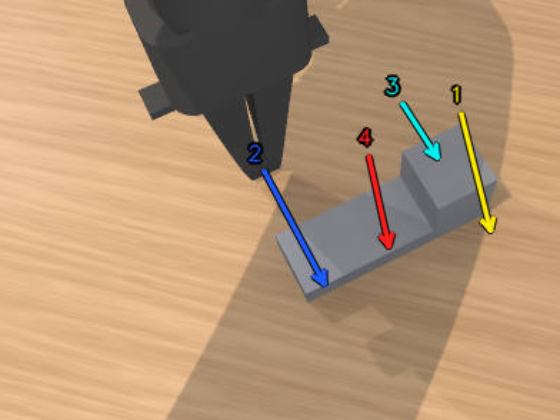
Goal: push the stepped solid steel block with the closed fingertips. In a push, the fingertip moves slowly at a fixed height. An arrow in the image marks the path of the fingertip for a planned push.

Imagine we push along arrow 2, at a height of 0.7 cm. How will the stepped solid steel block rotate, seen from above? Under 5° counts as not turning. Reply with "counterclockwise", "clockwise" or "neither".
counterclockwise
